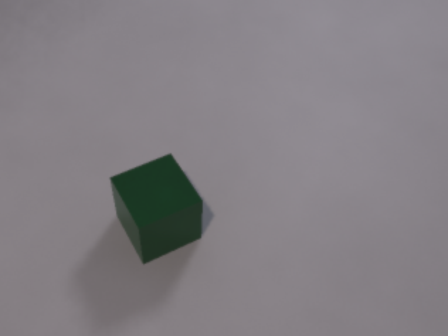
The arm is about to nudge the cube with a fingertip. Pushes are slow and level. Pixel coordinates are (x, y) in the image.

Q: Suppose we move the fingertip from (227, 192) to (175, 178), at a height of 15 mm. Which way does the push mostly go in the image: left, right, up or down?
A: left

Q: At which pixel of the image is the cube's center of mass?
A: (157, 208)

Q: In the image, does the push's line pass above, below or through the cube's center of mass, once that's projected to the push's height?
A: Above it

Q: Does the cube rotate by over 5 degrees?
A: Yes
